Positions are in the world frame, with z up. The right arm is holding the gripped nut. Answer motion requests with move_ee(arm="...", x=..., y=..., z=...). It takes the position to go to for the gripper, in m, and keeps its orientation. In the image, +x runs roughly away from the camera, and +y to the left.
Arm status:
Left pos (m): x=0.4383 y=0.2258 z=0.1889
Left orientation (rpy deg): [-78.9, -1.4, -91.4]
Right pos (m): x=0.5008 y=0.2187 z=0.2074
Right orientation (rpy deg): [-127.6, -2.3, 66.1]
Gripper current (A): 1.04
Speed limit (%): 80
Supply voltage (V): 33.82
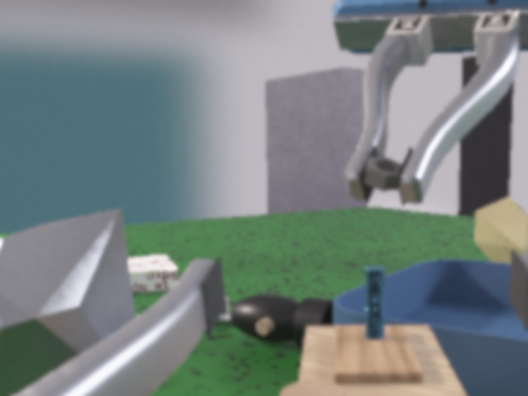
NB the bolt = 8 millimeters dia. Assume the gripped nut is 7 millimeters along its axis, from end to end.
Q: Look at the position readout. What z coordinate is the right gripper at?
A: 0.2074 m
